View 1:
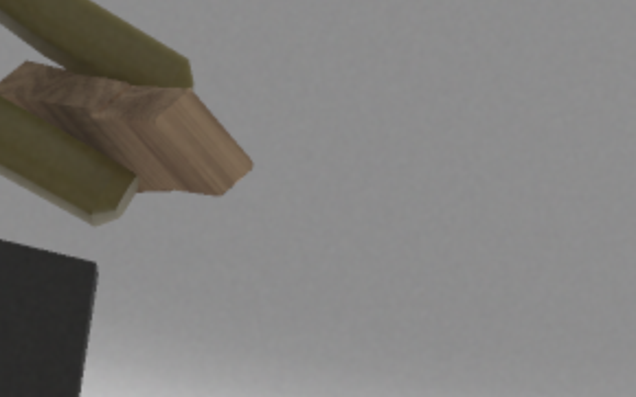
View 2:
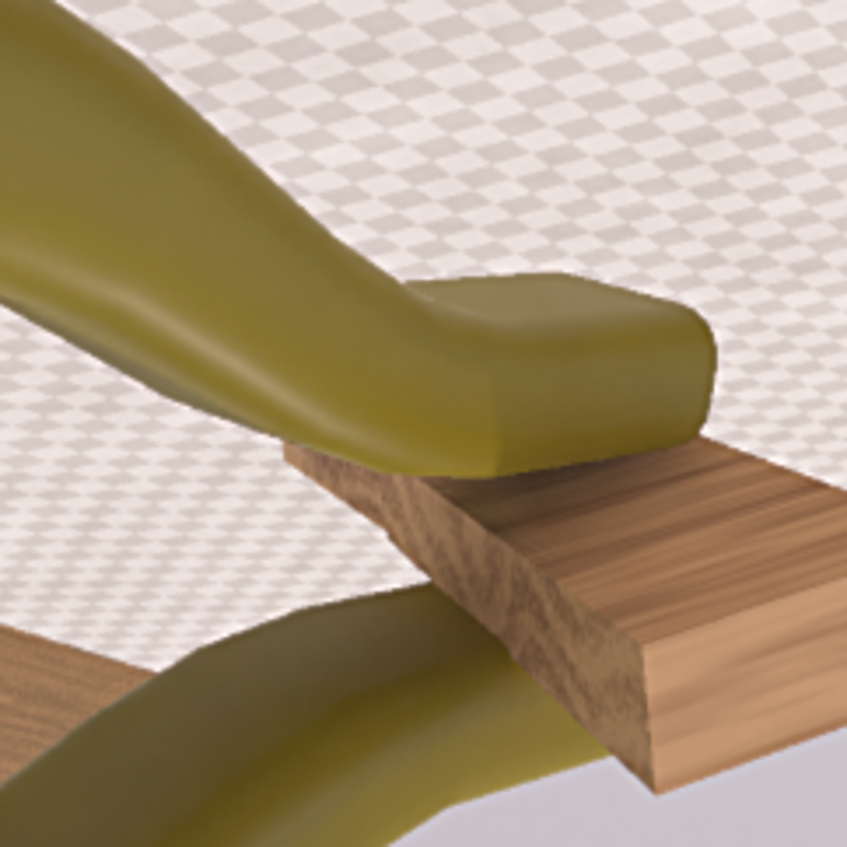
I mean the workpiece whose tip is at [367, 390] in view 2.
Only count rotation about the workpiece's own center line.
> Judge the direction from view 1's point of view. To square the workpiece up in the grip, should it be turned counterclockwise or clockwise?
counterclockwise

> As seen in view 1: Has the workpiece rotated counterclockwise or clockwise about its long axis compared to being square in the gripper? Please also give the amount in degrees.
clockwise, 15.9°

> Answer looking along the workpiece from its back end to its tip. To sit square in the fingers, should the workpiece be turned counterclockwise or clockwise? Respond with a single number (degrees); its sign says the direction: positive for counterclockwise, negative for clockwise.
-15.9
